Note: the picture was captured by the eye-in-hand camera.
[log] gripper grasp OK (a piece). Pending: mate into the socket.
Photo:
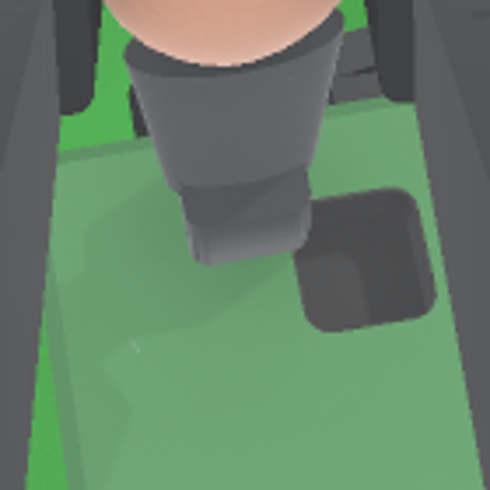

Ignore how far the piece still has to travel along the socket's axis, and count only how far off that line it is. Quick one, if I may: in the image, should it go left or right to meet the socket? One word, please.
right

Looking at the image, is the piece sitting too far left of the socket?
Yes

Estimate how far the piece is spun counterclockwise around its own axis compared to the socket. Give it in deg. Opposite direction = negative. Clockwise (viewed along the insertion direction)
0

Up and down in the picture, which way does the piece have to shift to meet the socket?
Down
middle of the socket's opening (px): (361, 258)
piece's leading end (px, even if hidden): (241, 200)
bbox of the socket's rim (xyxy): [286, 186, 438, 333]
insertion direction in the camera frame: [0.06, 0.46, 0.89]
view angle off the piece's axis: 15°
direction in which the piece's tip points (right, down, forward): [0.06, 0.46, 0.89]
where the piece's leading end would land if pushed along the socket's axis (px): (241, 207)
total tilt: 0°
